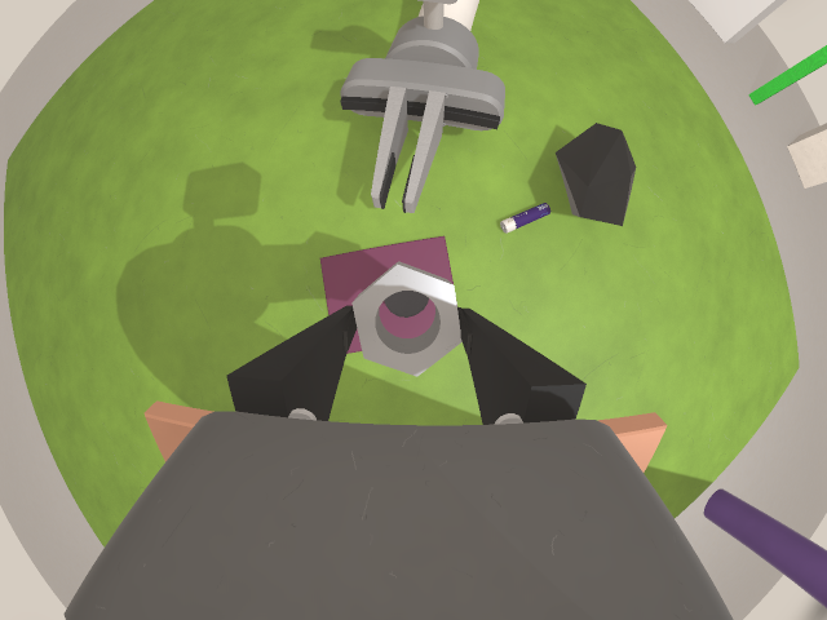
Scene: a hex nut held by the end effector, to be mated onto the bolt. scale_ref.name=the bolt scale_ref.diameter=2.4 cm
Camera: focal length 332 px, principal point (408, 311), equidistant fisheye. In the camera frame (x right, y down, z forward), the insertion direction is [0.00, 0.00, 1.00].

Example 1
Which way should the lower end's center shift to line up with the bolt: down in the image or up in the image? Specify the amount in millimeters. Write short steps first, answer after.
Lower end at (407, 311), bolt at (405, 293)
Gap along the axis ≈ 21.2 mm
Pushed straight on, it lands at (407, 311)
Its miss has a component of 17.7 px down in the image
Scale that way ≈ 2.01 px/mm
Offset = 17.7 / 2.01 = 8.8 mm
Final answer: 8.8 mm up
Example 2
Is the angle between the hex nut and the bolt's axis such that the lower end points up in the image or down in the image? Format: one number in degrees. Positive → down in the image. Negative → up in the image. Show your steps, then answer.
Lower end at (407, 311)
20 mm back along its center line: (407, 322)
If it were straight, that would be at (407, 311)
The difference has a component of 11.0 px down in the image
At about 2.67 px/mm, that's 11.0 / 2.67 = 4.1 mm
Its rear end leans asin(4.1 / 20) = 12° that way, so its lower end points up in the image
Final answer: -12
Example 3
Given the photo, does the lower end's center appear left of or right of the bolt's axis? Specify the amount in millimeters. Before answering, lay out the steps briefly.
Lower end at (407, 311), bolt at (405, 293)
Gap along the axis ≈ 21.2 mm
Pushed straight on, it lands at (407, 311)
Its miss has a component of 1.5 px right
Scale that way ≈ 2.01 px/mm
Offset = 1.5 / 2.01 = 0.7 mm
Final answer: 0.7 mm right
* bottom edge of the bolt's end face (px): (405, 315)
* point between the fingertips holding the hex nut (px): (408, 314)
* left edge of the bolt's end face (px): (384, 293)
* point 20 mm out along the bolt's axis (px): (405, 291)
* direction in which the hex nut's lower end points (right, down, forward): [-0.01, -0.21, 0.98]
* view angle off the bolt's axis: 3 degrees
